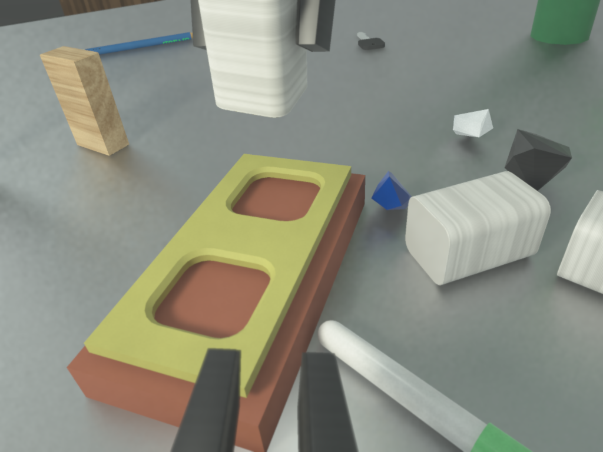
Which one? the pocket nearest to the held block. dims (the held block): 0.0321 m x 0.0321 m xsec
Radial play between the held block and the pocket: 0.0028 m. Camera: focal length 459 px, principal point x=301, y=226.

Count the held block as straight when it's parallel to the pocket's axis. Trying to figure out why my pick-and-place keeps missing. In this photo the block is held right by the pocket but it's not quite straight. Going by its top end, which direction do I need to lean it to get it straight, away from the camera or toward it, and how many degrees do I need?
Away from the camera, 6°
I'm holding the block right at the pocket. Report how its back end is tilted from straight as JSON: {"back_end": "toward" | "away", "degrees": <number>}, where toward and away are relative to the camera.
{"back_end": "toward", "degrees": 6}
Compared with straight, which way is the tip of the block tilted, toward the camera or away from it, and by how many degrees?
Away from the camera, 6°
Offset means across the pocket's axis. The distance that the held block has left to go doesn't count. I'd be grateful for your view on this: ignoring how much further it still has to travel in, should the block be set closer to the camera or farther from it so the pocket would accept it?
closer
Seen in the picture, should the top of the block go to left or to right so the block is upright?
left
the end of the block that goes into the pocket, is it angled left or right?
left
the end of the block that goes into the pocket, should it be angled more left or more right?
right
